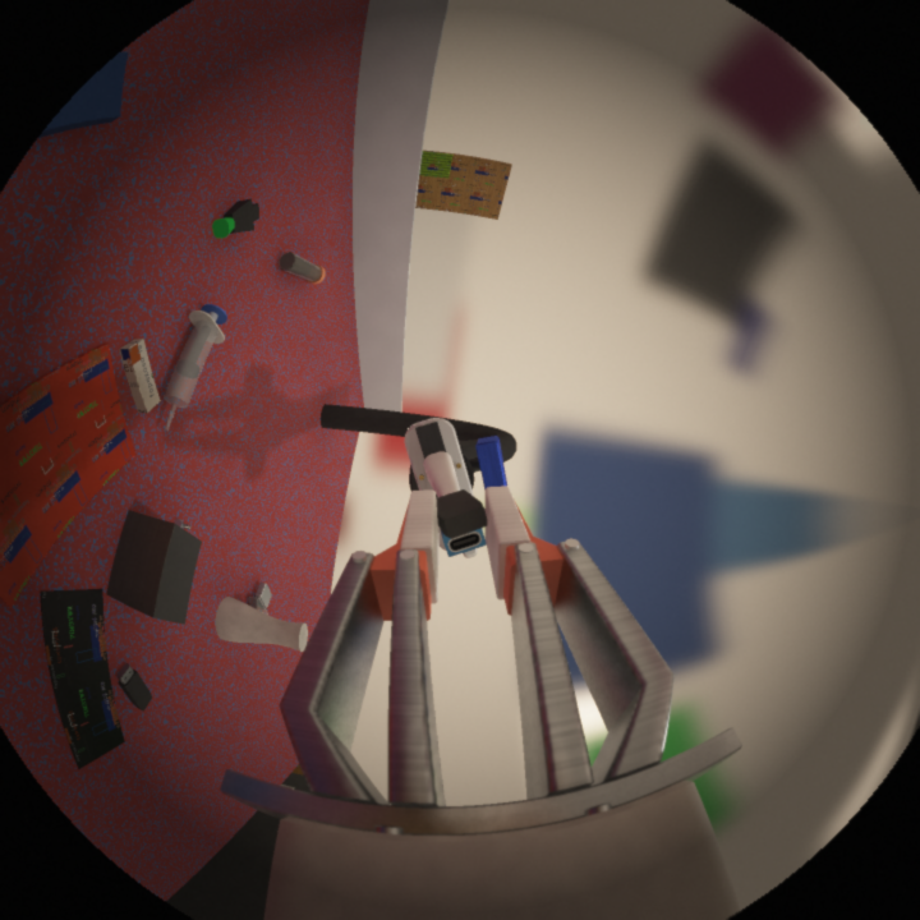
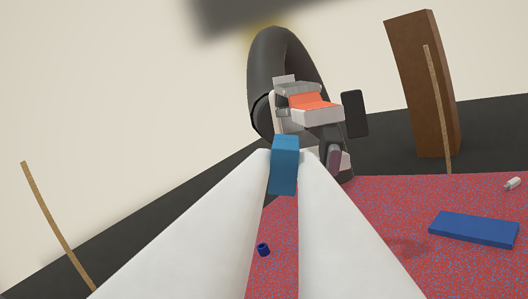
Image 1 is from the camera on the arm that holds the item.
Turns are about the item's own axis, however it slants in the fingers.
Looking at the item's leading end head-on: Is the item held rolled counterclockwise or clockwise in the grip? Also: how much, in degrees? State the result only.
Clockwise, 13°

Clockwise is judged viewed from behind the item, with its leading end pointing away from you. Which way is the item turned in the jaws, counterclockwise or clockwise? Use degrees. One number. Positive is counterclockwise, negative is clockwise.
13

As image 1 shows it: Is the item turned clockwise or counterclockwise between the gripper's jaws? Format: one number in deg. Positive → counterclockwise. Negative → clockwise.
13

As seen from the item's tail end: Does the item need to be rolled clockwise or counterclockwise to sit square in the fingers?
Clockwise
